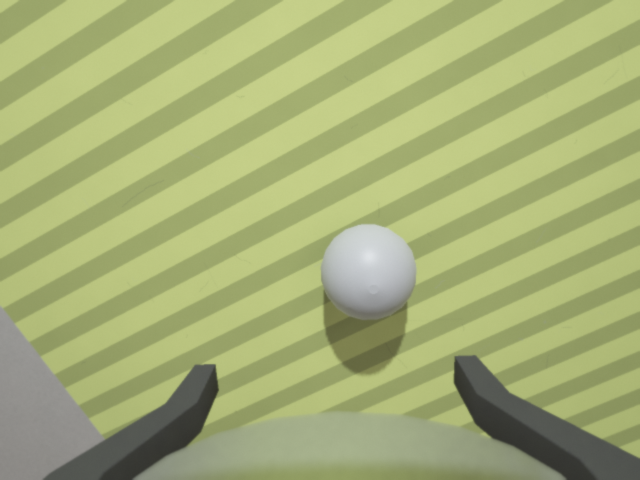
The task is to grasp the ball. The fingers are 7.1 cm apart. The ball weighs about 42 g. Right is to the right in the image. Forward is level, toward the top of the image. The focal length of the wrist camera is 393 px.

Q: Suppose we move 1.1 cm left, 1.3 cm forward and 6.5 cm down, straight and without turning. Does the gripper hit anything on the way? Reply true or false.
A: false

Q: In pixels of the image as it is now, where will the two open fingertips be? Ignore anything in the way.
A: (230, 268) and (386, 262)

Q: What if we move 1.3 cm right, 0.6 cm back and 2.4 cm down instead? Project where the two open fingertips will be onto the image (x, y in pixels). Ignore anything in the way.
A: (270, 354) and (466, 347)
